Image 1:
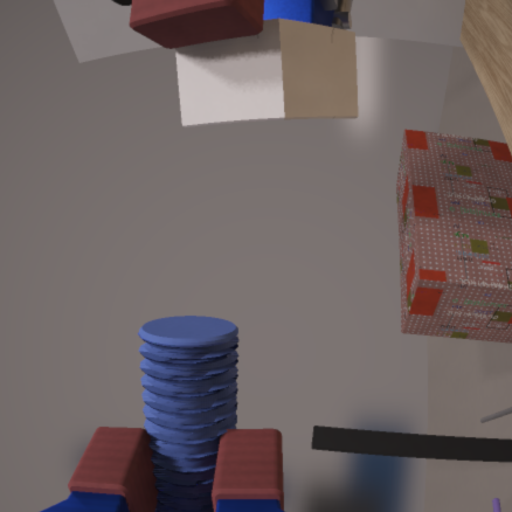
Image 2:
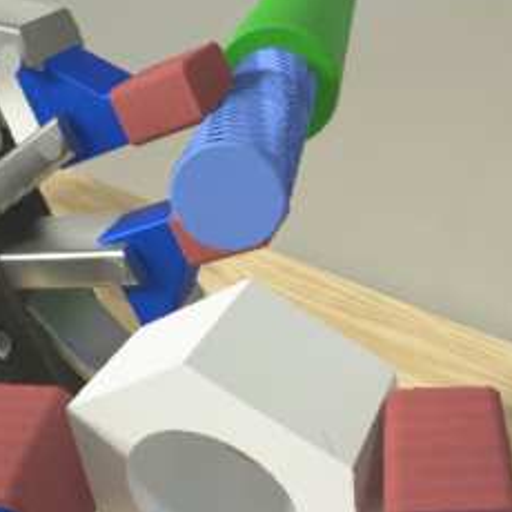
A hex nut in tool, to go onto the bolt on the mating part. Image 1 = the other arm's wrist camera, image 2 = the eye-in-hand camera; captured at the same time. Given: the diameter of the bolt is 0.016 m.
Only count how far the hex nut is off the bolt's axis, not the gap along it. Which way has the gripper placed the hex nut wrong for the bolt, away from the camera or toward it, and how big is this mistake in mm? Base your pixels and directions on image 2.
Away from the camera, 4.2 mm.

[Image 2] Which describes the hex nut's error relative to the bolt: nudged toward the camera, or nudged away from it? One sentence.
It's nudged away from the camera.

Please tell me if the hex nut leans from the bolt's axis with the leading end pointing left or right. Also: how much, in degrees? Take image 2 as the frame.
14 degrees right
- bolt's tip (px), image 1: [188, 326]
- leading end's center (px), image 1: [264, 120]
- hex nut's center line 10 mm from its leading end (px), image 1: [260, 60]
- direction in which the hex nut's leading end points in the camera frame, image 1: [0.06, 0.86, 0.51]
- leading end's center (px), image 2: [269, 410]
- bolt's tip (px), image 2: [227, 199]
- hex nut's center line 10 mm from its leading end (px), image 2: [227, 477]
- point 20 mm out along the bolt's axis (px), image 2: [195, 277]
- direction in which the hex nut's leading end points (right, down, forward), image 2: [0.27, -0.42, 0.87]
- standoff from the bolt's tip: 3.27 cm
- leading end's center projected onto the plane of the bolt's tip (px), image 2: [299, 251]
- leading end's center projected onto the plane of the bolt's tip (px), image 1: [256, 320]
